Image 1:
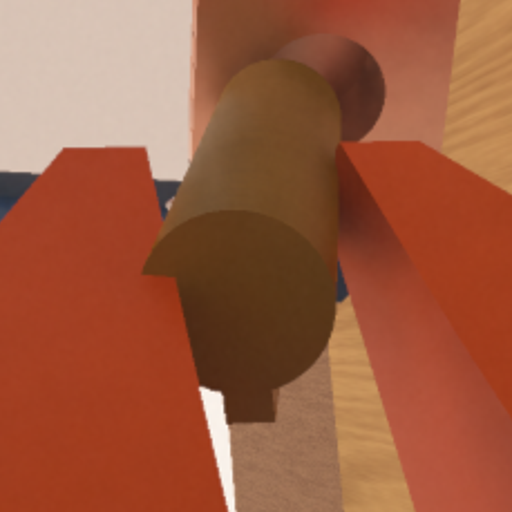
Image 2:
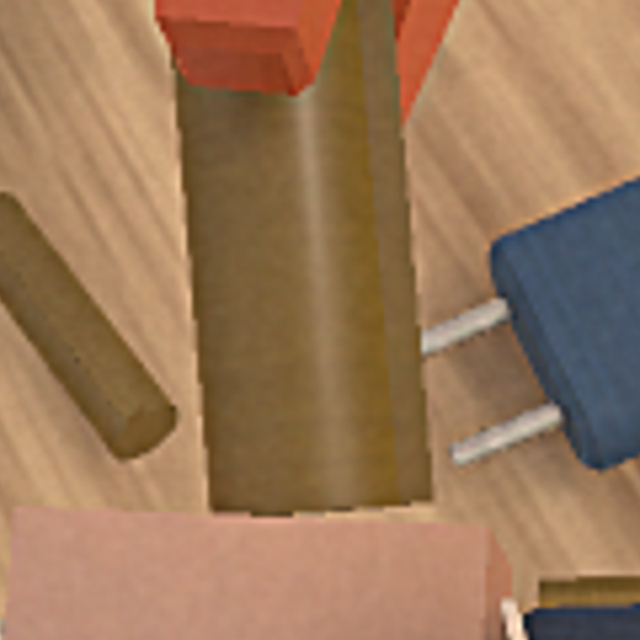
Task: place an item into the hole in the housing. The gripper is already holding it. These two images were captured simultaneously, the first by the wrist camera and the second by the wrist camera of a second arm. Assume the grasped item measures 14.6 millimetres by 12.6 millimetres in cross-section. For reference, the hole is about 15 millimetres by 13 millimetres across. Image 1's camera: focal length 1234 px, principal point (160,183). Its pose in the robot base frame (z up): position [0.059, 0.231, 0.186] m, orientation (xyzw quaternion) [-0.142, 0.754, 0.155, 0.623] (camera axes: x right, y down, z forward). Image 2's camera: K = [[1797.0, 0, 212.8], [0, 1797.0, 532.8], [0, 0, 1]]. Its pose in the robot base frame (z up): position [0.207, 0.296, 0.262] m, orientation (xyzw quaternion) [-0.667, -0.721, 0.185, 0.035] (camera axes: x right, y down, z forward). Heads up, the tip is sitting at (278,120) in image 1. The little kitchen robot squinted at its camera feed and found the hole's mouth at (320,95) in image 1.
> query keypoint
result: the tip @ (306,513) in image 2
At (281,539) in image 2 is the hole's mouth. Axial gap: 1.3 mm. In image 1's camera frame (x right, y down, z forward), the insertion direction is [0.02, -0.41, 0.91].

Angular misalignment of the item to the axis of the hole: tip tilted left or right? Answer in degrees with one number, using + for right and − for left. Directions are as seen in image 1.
+5

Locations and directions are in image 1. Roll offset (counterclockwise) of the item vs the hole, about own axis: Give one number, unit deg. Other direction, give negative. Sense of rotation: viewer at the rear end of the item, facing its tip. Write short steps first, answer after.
Across its tip, its midline runs from (217,126) to (340,114)
Matched to the hole, that would run from (216,116) to (340,124)
So it's rolled about 10° counterclockwise
Answer: +10

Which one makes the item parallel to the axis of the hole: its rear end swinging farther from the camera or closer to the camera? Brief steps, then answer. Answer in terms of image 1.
If it were straight, the item would be seen about 22° from end-on
It's seen about 14° from end-on
Its rear end leans 22 - 14 = 8° closer to the camera, so its tip points farther from the camera
Answer: farther

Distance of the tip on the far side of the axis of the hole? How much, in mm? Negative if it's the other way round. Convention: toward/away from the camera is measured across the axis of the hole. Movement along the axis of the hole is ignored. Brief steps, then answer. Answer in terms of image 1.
Image 1: tip at (278,120), hole at (320,95)
Image 2: tip at (306,513), hole at (281,539)
Let g be the gap along the axis, d the offset away from image 1's camera, and s the offset to the right in image 1
s ≈ -4.7 mm
In image 1 it looks 1.2 mm out along the axis: 0.36 g + 0.93 d + 0.05 s = 1.2
In image 2 it looks 1.7 mm out along the axis: 0.99 g - 0.01 d - 0.1 s = 1.7
Solving: g = 1.3 mm, d = 1.1 mm
Answer: +1.1

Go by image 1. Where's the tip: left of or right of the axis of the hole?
left

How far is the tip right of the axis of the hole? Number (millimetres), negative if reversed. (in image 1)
-4.7
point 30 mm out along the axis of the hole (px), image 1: (358,226)
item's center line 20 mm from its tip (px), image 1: (265,175)
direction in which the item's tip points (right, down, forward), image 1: [0.14, -0.29, 0.95]
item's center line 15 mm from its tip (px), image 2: (286,286)
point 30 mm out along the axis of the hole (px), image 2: (308,112)
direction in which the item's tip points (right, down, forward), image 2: [0.08, 1.00, 0.00]
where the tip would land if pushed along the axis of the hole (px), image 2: (304,533)
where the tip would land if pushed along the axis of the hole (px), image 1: (277,115)
